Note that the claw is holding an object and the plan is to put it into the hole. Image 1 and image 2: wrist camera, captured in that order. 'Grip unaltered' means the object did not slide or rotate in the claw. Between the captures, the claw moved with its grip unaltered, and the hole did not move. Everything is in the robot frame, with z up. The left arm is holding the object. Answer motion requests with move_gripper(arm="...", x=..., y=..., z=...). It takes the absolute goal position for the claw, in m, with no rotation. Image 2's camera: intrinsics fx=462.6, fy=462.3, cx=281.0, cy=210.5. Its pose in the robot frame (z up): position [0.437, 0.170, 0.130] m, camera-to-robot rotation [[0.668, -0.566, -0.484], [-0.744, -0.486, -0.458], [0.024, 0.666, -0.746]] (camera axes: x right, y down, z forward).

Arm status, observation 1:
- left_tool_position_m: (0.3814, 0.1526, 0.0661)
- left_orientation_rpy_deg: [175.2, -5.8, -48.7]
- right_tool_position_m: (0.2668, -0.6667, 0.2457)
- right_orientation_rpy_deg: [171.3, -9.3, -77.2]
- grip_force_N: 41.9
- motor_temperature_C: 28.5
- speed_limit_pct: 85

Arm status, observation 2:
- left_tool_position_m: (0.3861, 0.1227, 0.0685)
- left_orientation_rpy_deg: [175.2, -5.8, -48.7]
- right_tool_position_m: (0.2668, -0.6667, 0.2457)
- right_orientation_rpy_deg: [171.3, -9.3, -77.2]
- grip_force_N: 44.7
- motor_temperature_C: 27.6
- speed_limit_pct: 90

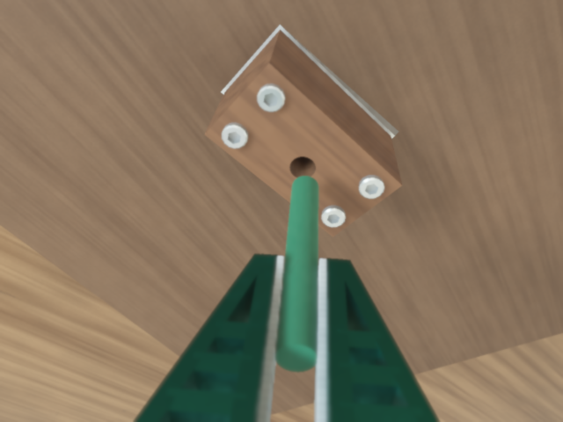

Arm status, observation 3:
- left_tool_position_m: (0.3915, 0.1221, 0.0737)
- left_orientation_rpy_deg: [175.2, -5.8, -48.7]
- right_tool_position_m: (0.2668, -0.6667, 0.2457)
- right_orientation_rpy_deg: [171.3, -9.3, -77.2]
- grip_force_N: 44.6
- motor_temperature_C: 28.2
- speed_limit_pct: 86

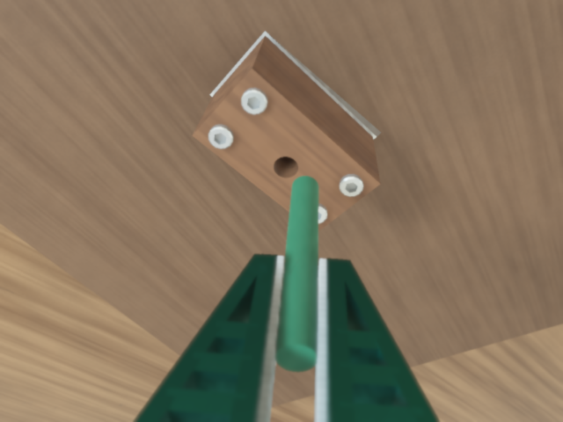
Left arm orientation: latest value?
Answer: [175.2, -5.8, -48.7]
